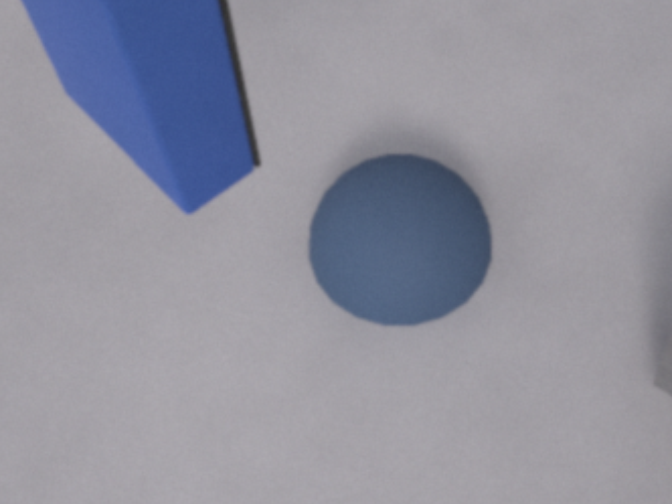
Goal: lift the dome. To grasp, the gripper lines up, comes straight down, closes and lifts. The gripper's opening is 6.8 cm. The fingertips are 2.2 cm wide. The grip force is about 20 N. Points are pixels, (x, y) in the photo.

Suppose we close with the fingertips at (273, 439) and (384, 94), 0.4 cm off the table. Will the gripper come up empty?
No.
